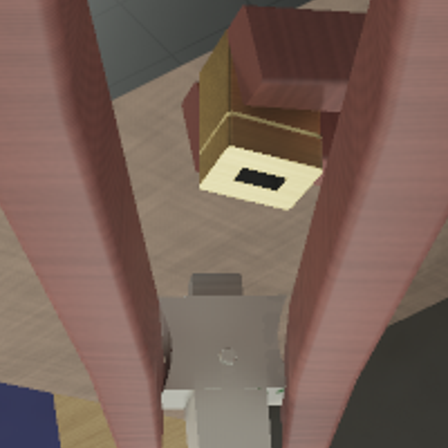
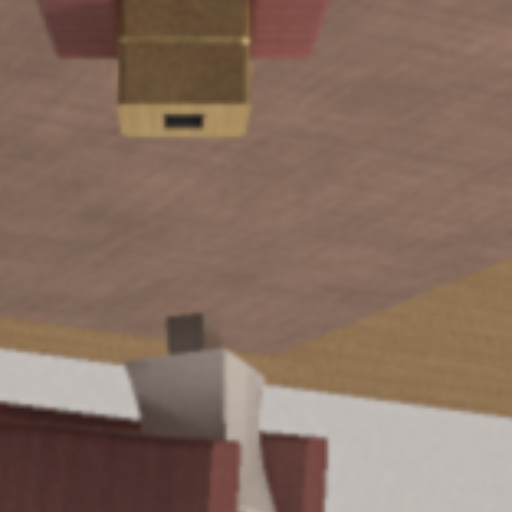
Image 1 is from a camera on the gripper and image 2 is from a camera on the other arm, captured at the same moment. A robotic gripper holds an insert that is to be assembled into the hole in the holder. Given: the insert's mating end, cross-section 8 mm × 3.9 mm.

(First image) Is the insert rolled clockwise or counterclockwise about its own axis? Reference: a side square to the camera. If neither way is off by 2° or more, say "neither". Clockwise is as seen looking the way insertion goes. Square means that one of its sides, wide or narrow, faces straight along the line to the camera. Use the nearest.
Clockwise
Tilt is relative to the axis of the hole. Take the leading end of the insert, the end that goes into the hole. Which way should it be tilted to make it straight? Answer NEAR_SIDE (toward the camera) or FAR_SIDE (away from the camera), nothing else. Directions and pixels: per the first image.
FAR_SIDE
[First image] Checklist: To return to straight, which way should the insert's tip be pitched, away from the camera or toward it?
The tip should be pitched 7° away from the camera.
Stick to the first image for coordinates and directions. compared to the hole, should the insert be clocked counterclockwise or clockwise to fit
clockwise
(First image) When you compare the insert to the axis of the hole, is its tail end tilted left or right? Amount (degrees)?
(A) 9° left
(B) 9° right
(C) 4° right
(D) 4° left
C
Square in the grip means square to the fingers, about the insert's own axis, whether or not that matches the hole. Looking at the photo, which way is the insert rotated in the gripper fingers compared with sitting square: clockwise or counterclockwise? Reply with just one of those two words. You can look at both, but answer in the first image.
clockwise
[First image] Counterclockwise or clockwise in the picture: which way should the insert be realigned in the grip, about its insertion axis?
counterclockwise
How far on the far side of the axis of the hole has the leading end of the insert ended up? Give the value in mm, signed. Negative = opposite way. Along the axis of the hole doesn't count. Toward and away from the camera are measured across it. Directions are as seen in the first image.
-2.4
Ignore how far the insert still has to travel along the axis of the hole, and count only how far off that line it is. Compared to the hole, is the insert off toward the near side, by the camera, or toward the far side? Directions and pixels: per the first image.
Toward the near side, 2.4 mm.
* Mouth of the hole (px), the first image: x=260, y=179
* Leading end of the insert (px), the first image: x=214, y=277
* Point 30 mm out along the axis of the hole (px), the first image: x=263, y=342
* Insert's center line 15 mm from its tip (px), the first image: x=222, y=367
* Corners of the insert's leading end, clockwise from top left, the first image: x=191, y=273, x=241, y=272, x=236, y=282, x=187, y=282
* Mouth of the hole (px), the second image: x=183, y=121
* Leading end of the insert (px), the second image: x=193, y=321
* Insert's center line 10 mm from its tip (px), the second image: x=201, y=418
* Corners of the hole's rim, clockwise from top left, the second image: x=163, y=113, x=204, y=113, x=203, y=128, x=163, y=128
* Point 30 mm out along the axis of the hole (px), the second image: x=183, y=420
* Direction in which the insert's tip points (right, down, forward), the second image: [-0.08, -0.92, 0.37]
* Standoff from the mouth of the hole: 19.8 mm
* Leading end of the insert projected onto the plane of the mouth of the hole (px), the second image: x=192, y=135
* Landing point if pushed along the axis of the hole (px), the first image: x=214, y=171
